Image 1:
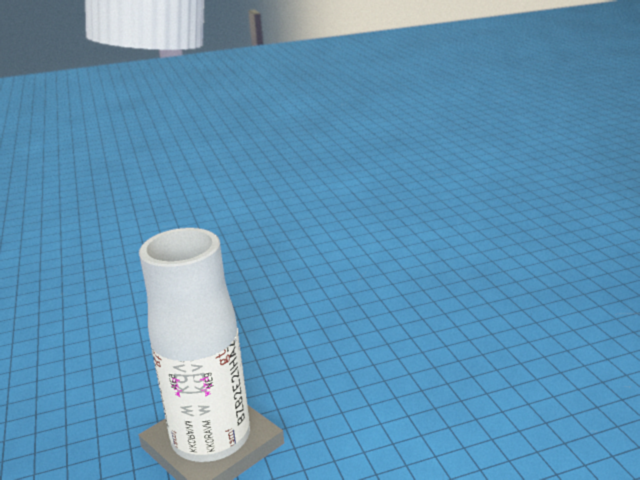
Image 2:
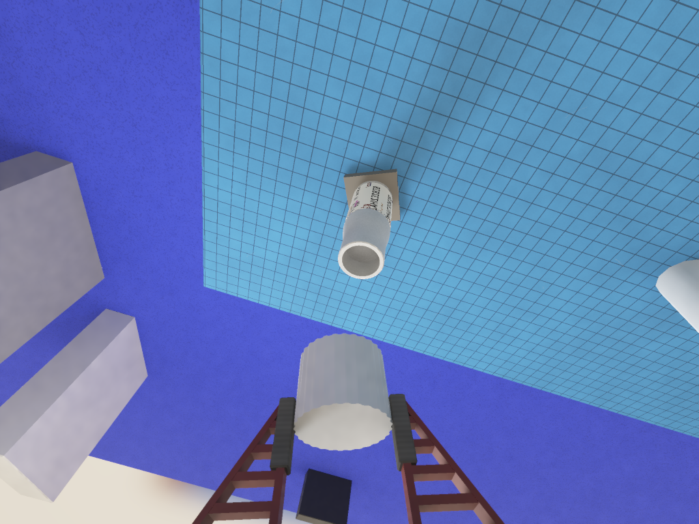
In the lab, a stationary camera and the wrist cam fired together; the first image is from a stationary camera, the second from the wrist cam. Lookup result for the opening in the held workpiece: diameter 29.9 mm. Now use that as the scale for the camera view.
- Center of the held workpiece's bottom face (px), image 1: [145, 40]
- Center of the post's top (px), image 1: [179, 245]
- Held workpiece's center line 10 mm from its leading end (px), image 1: [145, 7]
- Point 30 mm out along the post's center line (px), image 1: [166, 169]
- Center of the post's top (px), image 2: [360, 261]
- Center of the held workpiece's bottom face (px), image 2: [341, 360]
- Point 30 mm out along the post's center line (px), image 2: [354, 293]
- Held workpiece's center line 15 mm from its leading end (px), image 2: [342, 392]
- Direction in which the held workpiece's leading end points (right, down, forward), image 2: [-0.03, -0.60, 0.80]
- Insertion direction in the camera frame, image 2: [0.15, -0.59, 0.80]
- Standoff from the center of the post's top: 73.9 mm
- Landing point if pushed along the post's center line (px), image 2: [360, 261]
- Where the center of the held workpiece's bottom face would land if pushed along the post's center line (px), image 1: [179, 245]
